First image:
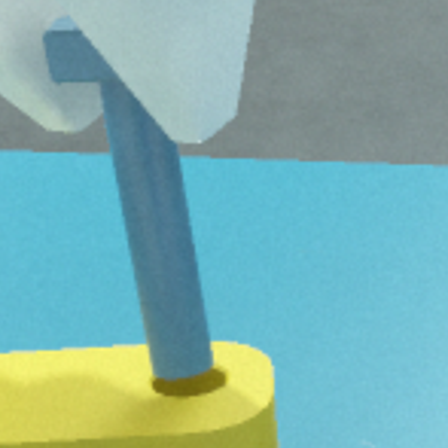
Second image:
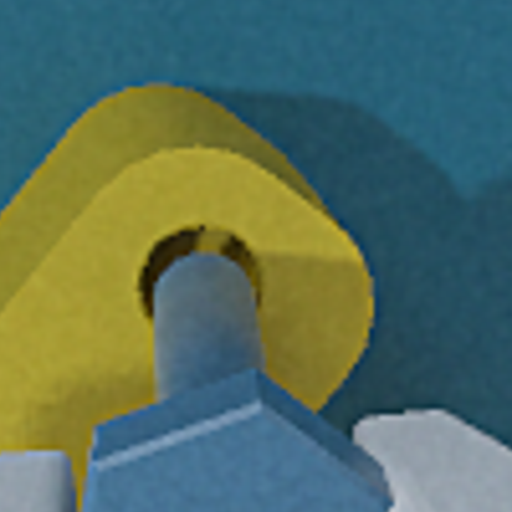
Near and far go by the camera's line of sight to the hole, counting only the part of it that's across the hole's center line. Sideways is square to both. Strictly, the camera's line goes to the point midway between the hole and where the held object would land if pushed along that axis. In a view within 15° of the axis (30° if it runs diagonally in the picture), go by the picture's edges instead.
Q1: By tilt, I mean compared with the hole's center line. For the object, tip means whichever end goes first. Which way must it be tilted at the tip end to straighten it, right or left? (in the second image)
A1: left
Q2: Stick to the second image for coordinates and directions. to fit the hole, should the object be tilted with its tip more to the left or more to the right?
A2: left
